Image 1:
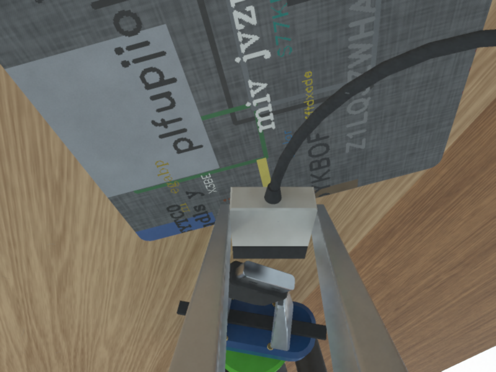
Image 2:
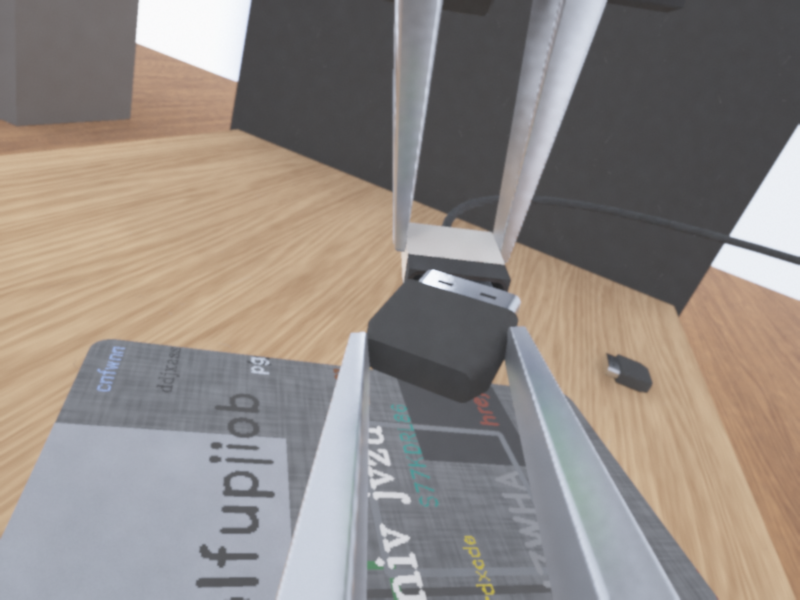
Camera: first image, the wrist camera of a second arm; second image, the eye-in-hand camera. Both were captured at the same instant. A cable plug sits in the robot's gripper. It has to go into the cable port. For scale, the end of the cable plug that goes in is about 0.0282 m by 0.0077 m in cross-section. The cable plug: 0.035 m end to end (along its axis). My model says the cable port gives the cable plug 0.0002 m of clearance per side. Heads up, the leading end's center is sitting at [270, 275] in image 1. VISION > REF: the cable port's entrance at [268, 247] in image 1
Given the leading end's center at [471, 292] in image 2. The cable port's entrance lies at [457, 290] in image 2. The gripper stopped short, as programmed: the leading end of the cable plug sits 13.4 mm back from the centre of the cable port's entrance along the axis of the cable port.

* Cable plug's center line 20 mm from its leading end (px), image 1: [250, 284]
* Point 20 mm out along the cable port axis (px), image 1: [266, 268]
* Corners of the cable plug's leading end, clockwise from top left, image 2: [426, 267], [521, 295], [517, 318], [425, 289]
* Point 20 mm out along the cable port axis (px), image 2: [465, 326]
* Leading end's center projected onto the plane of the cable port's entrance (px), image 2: [465, 270]
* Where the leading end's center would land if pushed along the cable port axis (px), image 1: [271, 261]

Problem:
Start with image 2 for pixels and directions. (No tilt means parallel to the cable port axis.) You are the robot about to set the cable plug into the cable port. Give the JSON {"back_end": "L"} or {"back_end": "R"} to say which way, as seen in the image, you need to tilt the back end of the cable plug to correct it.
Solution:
{"back_end": "R"}

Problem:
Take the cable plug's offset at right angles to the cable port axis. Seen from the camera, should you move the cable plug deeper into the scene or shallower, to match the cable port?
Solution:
Deeper

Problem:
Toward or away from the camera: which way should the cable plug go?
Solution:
Away from the camera

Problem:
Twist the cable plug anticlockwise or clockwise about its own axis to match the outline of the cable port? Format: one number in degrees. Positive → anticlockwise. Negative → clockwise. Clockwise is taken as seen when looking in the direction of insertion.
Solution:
-5.7

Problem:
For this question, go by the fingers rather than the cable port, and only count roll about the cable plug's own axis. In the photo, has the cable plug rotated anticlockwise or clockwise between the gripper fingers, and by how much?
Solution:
It has rotated 2.5° clockwise between the fingers.

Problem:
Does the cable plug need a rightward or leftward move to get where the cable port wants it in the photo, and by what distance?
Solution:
Leftward, 3.8 mm

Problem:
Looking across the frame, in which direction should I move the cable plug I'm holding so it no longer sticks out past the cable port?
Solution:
To the left.

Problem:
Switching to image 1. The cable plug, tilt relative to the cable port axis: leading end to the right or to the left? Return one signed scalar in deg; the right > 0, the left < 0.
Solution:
28.9

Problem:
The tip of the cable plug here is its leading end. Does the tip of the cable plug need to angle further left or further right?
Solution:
Further left
